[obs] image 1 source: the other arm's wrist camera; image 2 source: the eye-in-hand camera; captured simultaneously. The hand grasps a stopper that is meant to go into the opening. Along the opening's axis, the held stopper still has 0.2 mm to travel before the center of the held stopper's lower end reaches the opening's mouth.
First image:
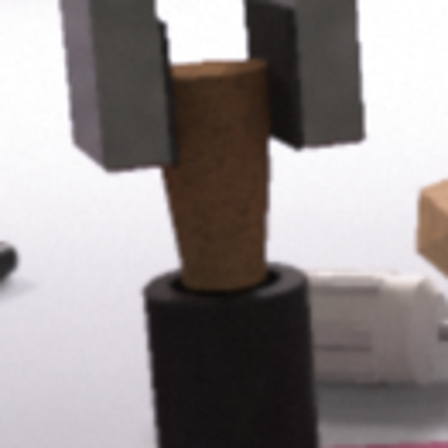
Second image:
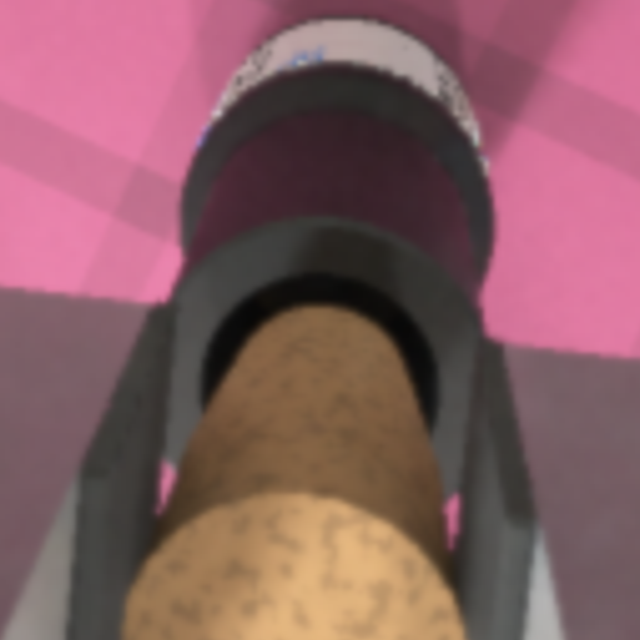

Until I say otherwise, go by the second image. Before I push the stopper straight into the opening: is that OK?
Yes. It's lined up and straight, so guide it straight in.
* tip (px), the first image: (224, 279)
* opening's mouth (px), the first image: (225, 280)
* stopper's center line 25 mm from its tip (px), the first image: (208, 71)
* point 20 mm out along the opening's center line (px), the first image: (212, 115)
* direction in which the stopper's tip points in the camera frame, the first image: [0.06, 0.96, 0.26]
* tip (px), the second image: (320, 391)
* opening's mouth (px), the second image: (319, 390)
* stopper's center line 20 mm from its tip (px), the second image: (299, 585)
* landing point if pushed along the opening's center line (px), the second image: (320, 389)
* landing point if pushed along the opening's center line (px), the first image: (224, 280)
